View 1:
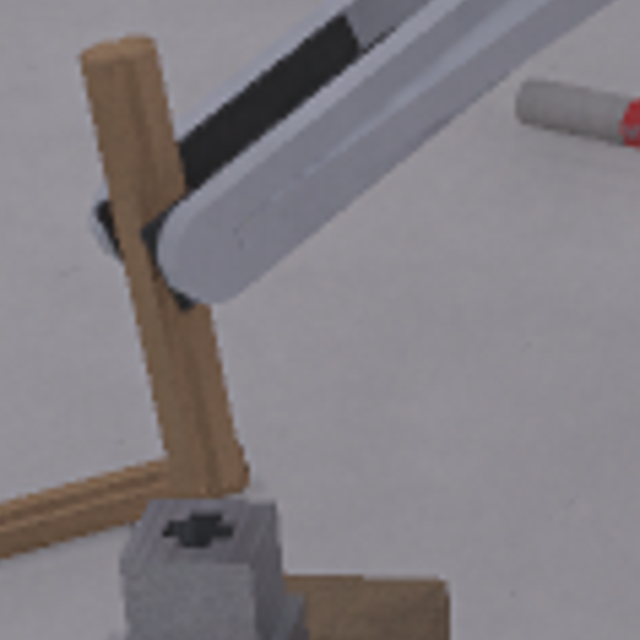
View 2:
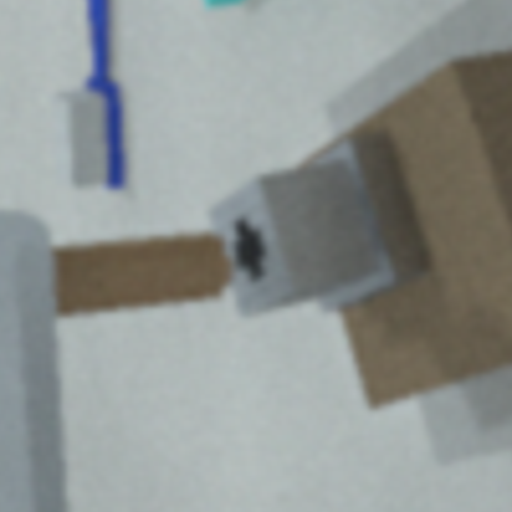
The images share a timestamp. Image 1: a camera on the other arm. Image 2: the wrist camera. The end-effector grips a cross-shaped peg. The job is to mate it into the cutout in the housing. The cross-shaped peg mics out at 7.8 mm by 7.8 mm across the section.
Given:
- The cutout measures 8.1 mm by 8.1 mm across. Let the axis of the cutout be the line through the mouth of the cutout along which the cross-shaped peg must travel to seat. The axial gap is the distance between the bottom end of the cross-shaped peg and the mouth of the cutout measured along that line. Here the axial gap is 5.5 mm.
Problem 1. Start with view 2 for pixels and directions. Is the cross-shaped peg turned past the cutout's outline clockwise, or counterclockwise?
clockwise
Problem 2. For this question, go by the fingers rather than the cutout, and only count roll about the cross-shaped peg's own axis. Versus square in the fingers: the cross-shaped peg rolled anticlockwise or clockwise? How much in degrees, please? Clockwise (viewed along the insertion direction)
Unclear from this view: somewhere between 14° anticlockwise and 46° anticlockwise. I'd look again from closer, or from another side.
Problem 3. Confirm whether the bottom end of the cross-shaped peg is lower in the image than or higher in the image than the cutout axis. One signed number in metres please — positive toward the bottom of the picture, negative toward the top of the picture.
0.0010
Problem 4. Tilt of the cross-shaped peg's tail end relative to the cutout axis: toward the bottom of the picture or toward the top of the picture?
up
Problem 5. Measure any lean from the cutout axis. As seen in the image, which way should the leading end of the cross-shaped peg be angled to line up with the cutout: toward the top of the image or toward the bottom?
top
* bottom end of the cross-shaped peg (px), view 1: [208, 481]
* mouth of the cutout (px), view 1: [199, 529]
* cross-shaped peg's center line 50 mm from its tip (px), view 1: [118, 55]
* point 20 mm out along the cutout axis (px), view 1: [183, 368]
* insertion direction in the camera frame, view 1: [0.09, 0.89, 0.44]
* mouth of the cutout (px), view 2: [248, 249]
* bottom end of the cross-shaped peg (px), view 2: [219, 264]
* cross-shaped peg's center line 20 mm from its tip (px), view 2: [69, 280]
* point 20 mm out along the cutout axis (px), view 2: [107, 282]
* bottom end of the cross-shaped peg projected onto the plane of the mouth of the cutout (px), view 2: [256, 255]
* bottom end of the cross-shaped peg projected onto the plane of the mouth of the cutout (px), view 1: [212, 524]
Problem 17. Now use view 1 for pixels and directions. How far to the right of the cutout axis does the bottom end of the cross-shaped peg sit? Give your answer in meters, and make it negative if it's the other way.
0.0015
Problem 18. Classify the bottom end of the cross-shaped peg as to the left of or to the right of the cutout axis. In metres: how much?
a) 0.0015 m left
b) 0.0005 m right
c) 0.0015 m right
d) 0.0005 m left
c
